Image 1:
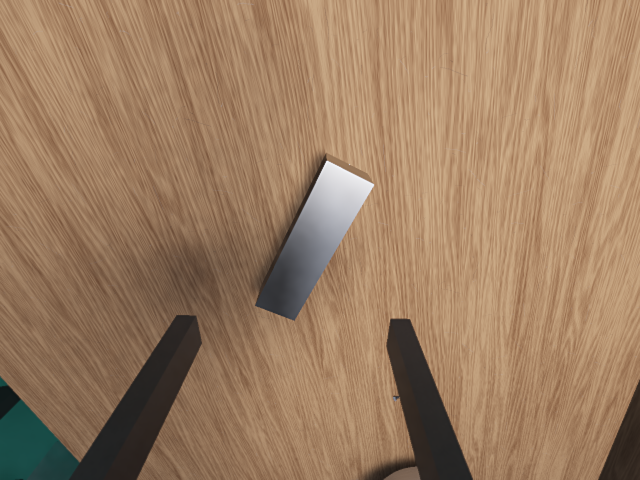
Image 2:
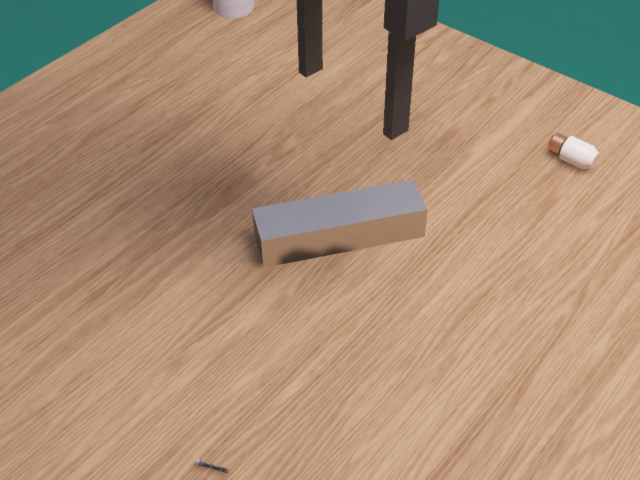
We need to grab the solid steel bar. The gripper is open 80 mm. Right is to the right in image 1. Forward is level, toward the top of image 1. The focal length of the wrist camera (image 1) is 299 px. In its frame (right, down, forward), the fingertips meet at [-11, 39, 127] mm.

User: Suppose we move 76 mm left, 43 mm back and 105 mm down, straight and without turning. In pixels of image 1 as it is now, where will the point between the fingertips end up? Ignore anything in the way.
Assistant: [212, 278]

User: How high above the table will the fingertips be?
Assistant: 19 mm

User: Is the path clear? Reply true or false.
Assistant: false

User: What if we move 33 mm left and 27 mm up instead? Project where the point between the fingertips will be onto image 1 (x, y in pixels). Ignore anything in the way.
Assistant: [190, 386]

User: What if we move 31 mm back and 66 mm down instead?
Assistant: [303, 296]

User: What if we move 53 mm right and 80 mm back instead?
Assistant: [397, 444]

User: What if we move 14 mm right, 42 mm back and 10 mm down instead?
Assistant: [326, 378]

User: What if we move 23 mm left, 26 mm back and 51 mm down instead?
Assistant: [264, 304]

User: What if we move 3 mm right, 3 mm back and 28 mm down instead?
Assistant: [304, 296]

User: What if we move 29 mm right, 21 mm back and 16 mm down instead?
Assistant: [356, 341]

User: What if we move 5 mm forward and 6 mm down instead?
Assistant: [294, 312]
